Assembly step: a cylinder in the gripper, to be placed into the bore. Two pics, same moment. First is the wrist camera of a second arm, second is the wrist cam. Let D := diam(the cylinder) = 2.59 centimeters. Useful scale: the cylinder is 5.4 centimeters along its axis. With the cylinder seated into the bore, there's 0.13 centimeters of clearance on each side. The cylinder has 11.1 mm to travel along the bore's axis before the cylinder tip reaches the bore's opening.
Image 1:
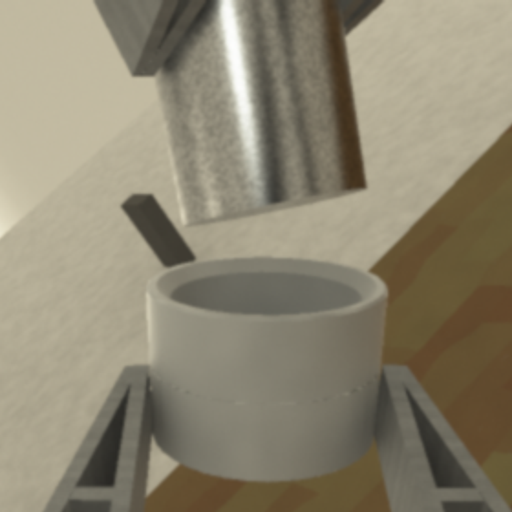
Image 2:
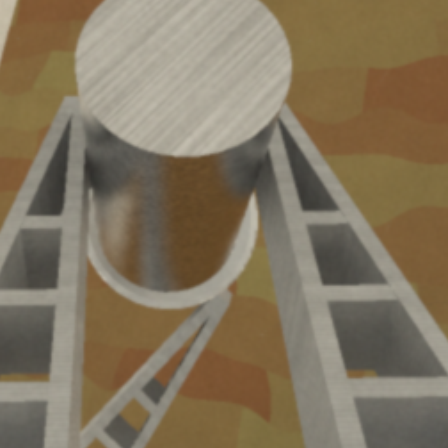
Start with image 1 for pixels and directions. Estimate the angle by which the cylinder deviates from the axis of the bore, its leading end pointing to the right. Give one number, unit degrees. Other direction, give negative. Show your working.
Leading end at (273, 208)
20 mm back along its center line: (248, 57)
If it were straight, that would be at (278, 49)
The difference has a component of 30.3 px to the left
At about 7.59 px/mm, that's 30.3 / 7.59 = 4.0 mm
Its back end leans asin(4.0 / 20) = 12° that way, so its leading end points to the right
Answer: 12

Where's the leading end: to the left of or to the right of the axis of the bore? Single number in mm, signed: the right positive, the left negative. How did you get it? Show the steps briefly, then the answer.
Leading end at (273, 208), bore at (265, 282)
Gap along the axis ≈ 11.1 mm
Pushed straight in, it lands at (271, 286)
Its miss has a component of 5.9 px to the right
Scale that way ≈ 6.8 px/mm
Offset = 5.9 / 6.8 = 0.9 mm
Answer: 0.9

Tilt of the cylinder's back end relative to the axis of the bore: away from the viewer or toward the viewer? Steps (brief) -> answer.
If it were straight, the cylinder would be seen about 80° from end-on
It's seen about 92° from end-on
Its back end leans 92 - 80 = 12° away from the viewer, so its leading end points toward the viewer
Answer: Away

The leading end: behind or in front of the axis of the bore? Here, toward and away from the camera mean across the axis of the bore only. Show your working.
Leading end at (273, 208), bore at (265, 282)
Gap along the axis ≈ 11.1 mm
Pushed straight in, it lands at (271, 286)
Its miss has a component of 3.5 px toward the viewer
Scale that way ≈ 1.78 px/mm
Offset = 3.5 / 1.78 = 2.0 mm
Answer: In front
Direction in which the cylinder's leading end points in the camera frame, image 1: [0.19, 0.96, 0.21]
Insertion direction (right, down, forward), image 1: [0.01, 0.90, 0.43]
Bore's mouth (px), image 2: (168, 218)
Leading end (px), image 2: (166, 224)
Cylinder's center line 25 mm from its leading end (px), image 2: (172, 165)
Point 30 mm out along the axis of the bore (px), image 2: (175, 202)
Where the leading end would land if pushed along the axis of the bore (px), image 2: (165, 228)

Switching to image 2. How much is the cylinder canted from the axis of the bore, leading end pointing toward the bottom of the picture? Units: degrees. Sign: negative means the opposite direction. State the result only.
17
